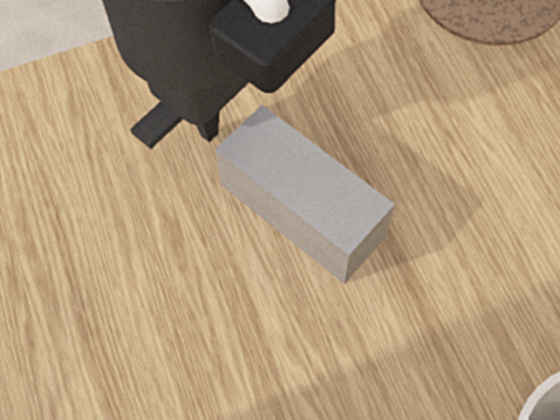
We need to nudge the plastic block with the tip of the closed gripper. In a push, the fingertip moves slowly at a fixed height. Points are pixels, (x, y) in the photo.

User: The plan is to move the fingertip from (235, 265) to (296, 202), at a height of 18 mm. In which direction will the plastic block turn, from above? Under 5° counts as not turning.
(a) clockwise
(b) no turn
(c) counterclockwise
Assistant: b
